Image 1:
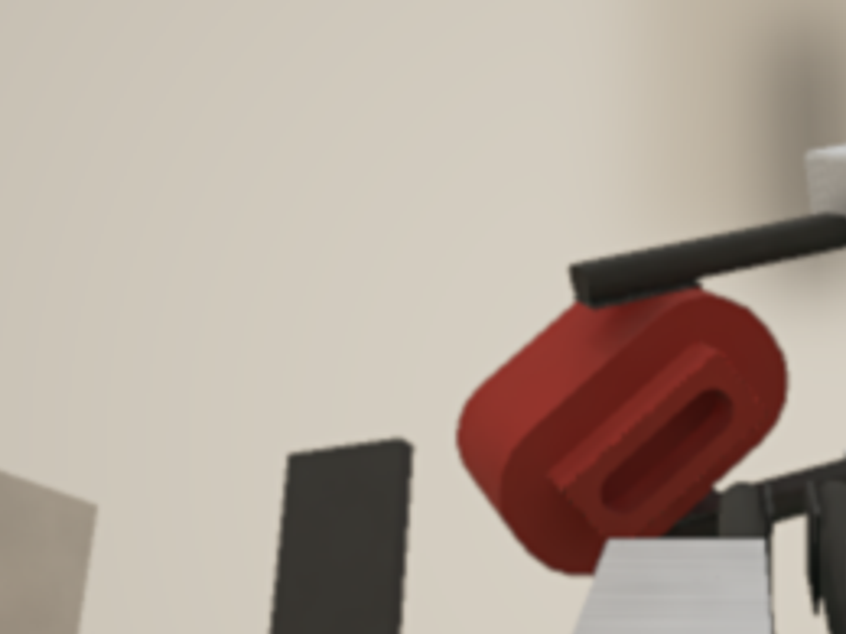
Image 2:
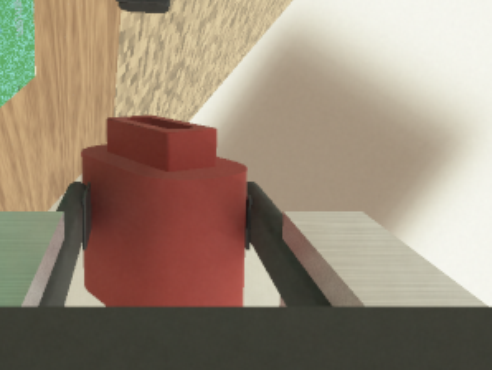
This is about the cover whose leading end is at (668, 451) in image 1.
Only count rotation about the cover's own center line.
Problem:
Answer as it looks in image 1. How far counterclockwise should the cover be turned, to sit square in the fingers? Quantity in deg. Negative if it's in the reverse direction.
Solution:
-29

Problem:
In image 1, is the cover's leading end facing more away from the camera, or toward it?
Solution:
Toward
